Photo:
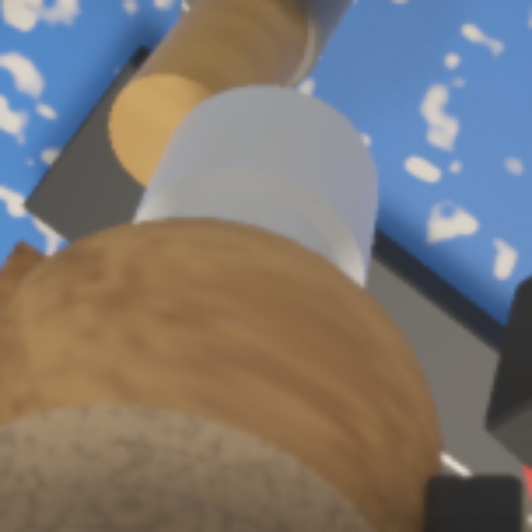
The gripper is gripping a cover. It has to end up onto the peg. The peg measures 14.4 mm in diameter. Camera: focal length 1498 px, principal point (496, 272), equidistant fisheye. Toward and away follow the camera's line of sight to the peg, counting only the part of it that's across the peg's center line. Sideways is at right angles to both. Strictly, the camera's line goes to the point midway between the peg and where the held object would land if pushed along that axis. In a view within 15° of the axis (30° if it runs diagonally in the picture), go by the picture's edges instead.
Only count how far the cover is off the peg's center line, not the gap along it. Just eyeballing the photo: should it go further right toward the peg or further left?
It should go further left.
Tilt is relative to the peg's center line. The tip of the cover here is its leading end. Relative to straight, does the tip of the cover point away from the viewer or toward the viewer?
away
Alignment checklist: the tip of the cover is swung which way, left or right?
left
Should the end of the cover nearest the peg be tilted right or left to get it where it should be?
right
